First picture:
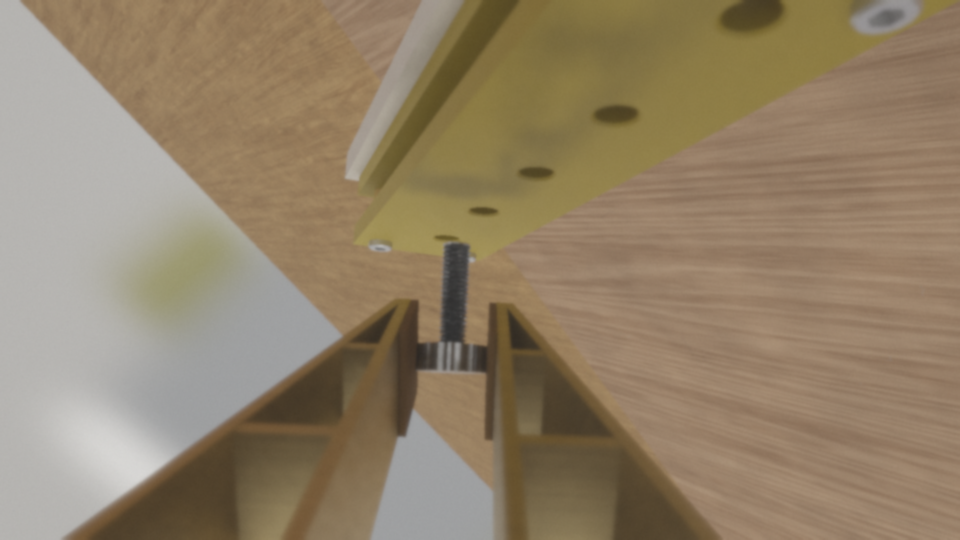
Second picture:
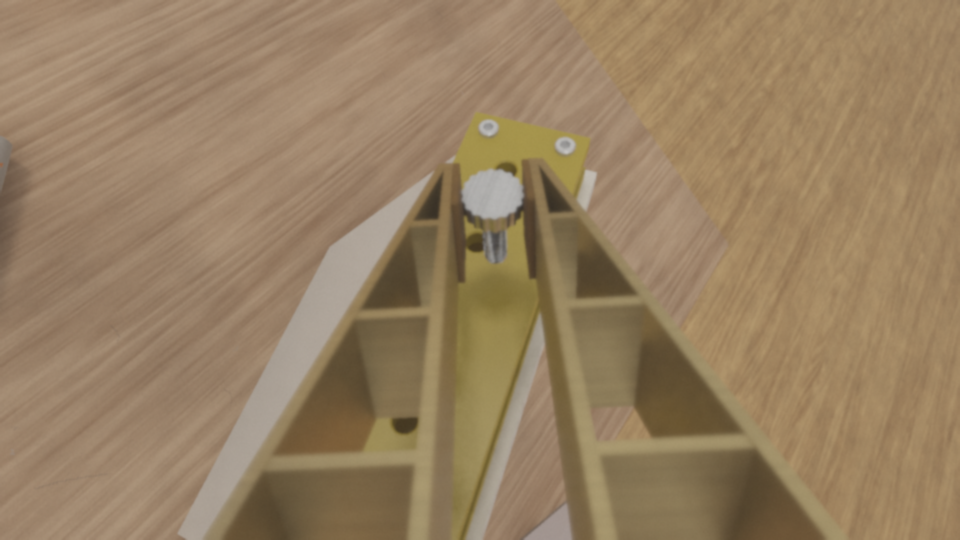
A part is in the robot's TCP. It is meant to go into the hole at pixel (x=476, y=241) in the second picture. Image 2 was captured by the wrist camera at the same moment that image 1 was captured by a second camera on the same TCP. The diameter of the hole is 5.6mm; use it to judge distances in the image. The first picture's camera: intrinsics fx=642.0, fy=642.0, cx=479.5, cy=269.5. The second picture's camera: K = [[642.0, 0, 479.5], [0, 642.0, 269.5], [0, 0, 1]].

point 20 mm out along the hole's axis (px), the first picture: [478, 315]
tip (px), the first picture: [457, 244]
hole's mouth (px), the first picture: [483, 212]
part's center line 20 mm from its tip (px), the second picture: [492, 199]
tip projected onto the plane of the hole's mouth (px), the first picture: [459, 195]
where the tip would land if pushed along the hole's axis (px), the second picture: [496, 274]
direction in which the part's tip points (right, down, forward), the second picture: [0.05, 0.51, 0.86]
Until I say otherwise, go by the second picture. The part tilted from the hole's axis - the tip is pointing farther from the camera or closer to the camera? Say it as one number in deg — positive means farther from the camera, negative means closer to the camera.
-1
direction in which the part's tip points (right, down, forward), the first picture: [0.04, -0.98, 0.19]
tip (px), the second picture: [495, 254]
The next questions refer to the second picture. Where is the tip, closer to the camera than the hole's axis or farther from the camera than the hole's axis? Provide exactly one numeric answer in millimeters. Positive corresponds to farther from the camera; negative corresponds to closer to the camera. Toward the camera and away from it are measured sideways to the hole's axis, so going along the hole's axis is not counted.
-9.4
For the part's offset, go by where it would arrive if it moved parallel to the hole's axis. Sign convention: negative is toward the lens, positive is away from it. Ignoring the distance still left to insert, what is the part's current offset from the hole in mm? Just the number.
-9.4
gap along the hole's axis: 9.0 mm
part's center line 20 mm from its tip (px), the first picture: [451, 360]
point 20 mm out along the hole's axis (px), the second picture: [472, 191]
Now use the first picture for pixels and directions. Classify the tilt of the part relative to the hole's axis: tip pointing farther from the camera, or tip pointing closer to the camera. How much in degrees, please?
closer, 1°
